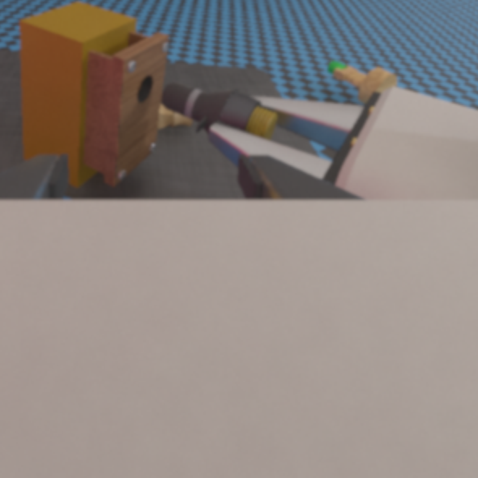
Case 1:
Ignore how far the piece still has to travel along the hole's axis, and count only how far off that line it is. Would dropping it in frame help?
Yes
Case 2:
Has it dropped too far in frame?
No
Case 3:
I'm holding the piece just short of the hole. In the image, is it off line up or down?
up
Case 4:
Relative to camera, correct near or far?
Near
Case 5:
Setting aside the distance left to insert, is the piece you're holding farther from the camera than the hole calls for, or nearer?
Farther
